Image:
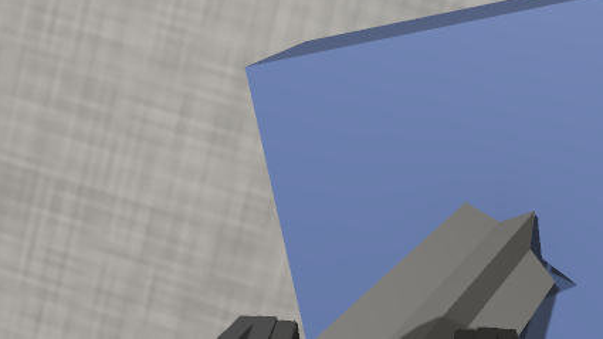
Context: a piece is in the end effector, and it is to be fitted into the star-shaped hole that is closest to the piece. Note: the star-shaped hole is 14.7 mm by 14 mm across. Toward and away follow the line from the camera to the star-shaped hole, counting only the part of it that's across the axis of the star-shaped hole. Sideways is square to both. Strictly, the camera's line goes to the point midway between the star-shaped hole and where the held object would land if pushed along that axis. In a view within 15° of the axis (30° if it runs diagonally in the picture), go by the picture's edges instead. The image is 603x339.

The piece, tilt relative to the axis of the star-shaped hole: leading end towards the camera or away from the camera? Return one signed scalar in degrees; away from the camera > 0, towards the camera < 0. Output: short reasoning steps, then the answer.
Leading end at [499, 254]
20 mm back along its center line: [430, 333]
If it were straight, that would be at [468, 330]
The difference has a component of 19.0 px away from the camera
At about 10.55 px/mm, that's 19.0 / 10.55 = 1.8 mm
Its back end leans asin(1.8 / 20) = 5° that way, so its leading end points towards the camera
Answer: -5

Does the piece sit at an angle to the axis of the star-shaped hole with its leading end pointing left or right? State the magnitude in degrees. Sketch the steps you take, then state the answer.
Leading end at [499, 254]
20 mm back along its center line: [430, 333]
If it were straight, that would be at [468, 330]
The difference has a component of 33.7 px left
At about 11.0 px/mm, that's 33.7 / 11.0 = 3.1 mm
Its back end leans asin(3.1 / 20) = 9° that way, so its leading end points right
Answer: 9° right

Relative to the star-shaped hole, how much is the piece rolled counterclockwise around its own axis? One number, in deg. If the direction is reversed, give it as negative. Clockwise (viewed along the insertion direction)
-14

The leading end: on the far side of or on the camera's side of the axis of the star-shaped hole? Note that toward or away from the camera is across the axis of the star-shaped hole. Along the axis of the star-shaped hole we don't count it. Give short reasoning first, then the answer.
Leading end at [499, 254], star-shaped hole at [509, 275]
Gap along the axis ≈ 2.3 mm
Pushed straight in, it lands at [502, 247]
Its miss has a component of 23.4 px towards the camera
Scale that way ≈ 8.63 px/mm
Offset = 23.4 / 8.63 = 2.7 mm
Answer: Camera's side

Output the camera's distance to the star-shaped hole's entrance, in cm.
12.1 cm
